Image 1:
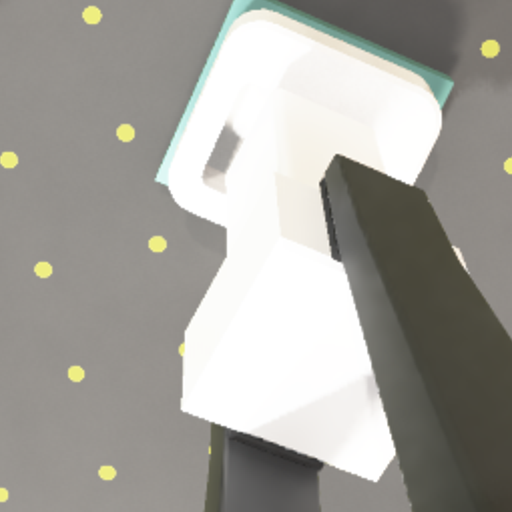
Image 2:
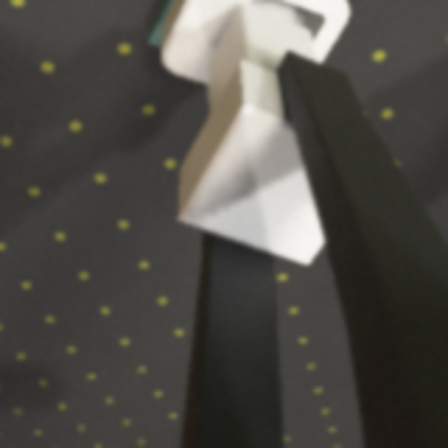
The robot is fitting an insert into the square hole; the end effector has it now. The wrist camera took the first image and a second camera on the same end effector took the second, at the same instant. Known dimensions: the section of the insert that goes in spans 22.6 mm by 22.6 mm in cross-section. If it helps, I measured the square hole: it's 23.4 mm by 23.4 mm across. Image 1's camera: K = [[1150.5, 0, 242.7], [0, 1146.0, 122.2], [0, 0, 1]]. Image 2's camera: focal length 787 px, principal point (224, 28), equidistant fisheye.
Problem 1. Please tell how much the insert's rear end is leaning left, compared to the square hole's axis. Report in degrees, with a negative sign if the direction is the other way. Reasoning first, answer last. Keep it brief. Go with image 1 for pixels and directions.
Tip at (300, 154)
50 mm back along its center line: (321, 299)
If it were straight, that would be at (306, 251)
The difference has a component of 14.6 px right
At about 6.59 px/mm, that's 14.6 / 6.59 = 2.2 mm
Its rear end leans asin(2.2 / 50) = 3° that way, so its tip points left
Answer: -3

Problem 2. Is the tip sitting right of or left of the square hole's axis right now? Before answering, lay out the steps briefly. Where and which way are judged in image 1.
Tip at (300, 154), square hole at (274, 154)
Gap along the axis ≈ 4.2 mm
Pushed straight in, it lands at (299, 148)
Its miss has a component of 25.1 px right
Scale that way ≈ 5.09 px/mm
Offset = 25.1 / 5.09 = 4.9 mm
Answer: Right

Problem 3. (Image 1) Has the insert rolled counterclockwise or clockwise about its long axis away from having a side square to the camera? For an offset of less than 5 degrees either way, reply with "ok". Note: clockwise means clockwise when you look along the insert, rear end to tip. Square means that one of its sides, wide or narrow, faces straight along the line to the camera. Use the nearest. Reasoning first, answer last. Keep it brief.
Across its tip, its midline runs from (251, 134) to (347, 175)
Square to the camera, that would run from (246, 162) to (353, 147)
So it's rolled about 34° clockwise
Answer: Clockwise

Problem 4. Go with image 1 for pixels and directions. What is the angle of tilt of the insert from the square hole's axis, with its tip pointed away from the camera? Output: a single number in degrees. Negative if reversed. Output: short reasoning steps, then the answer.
If it were straight, the insert would be seen about 17° from end-on
It's seen about 27° from end-on
Its rear end leans 27 - 17 = 10° away from the camera, so its tip points towards the camera
Answer: -10

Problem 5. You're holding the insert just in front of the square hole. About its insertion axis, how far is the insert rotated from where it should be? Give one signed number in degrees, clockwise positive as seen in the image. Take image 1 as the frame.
+2°
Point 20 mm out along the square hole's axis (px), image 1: (274, 187)
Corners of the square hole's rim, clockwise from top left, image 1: (244, 78), (354, 126), (304, 228), (196, 183)
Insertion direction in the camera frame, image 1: [0.03, -0.27, 0.96]
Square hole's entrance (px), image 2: (275, 35)
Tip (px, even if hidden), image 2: (259, 48)
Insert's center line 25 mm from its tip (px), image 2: (265, 92)
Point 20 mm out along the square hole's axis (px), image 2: (284, 78)
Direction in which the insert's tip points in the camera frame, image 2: [-0.02, -0.42, 0.91]
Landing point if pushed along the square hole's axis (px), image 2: (258, 39)

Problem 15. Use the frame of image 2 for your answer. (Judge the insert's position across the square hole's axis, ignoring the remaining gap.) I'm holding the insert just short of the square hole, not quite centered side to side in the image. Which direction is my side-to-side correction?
Rightward.

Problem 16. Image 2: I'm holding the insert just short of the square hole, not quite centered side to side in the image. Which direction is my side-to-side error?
Leftward.
